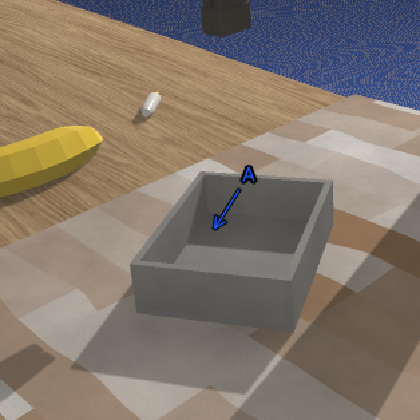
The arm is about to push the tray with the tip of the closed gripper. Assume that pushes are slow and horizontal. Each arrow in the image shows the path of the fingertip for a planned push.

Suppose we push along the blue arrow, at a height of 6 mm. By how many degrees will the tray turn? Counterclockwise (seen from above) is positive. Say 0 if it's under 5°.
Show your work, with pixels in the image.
The push goes from (239, 189) to (214, 228).
In the image, it goes mostly down.
The center of mass is at (242, 249). Projected to the push's height, it's at (242, 255).
The push's line passes left of the center of mass.
Pushing down, left of the center of mass, turns it counterclockwise.
Answer: 15
